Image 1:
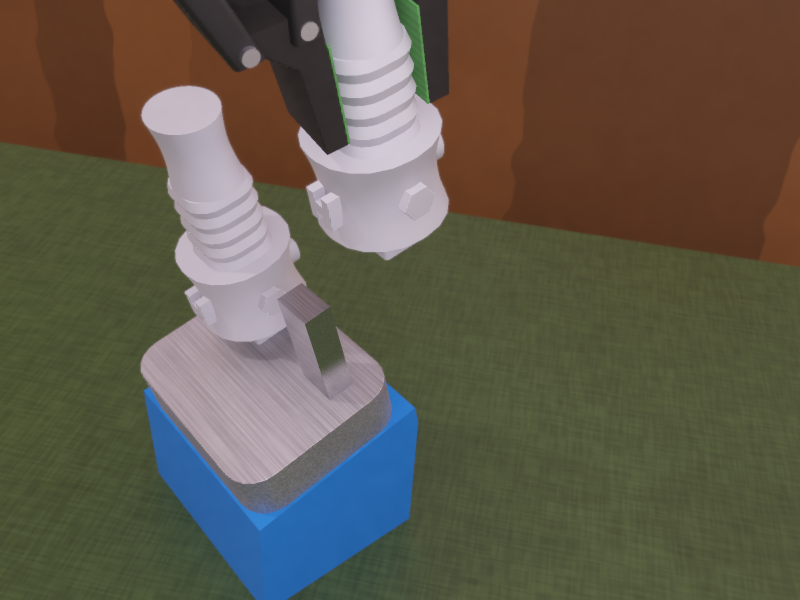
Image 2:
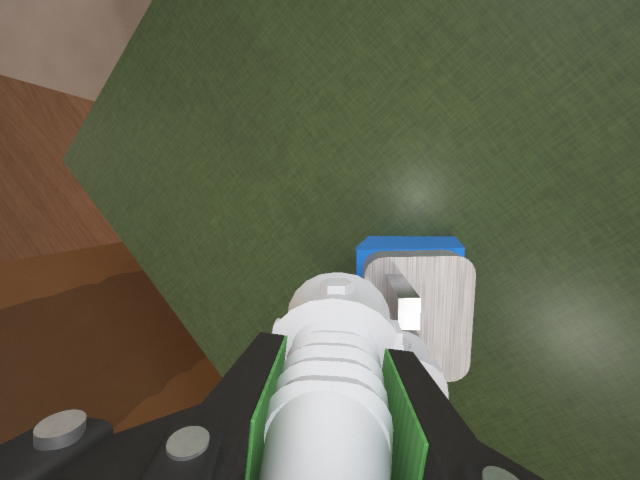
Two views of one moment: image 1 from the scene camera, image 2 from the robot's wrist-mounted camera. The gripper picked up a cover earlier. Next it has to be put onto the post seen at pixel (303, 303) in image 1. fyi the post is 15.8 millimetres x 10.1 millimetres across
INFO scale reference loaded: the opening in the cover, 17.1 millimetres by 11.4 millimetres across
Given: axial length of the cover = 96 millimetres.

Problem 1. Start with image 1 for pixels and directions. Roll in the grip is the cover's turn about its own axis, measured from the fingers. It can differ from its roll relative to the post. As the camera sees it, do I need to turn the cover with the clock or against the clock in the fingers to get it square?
with
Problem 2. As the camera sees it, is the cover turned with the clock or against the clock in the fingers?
against
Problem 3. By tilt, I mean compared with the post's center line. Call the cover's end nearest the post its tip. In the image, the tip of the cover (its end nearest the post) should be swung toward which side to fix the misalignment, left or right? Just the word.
right
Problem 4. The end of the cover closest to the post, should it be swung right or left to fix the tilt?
It should be swung right.
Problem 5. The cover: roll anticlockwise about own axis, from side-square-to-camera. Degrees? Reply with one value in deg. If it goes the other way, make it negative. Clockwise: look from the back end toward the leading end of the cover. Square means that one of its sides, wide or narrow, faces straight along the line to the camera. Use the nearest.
31.7
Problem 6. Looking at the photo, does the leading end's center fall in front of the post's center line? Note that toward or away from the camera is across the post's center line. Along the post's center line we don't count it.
no
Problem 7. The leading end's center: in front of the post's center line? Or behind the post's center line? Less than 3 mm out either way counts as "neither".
behind
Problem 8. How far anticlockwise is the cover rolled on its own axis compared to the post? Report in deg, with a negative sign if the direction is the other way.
-1.9
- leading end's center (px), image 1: [386, 229]
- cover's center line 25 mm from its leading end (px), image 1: [376, 168]
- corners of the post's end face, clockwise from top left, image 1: [276, 299], [301, 282], [330, 306], [304, 324]
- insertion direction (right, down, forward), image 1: [0.13, 0.68, 0.72]
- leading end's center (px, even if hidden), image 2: [338, 313]
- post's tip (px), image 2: [409, 314]
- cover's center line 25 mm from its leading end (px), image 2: [336, 342]
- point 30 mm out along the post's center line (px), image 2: [428, 348]
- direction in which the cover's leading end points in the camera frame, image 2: [0.09, -0.16, 0.98]
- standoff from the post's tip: 13 mm
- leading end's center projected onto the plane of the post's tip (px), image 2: [339, 302]
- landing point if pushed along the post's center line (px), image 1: [391, 259]
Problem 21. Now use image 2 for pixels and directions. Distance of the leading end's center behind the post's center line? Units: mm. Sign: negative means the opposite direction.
-14
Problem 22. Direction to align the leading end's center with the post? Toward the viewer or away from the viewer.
away
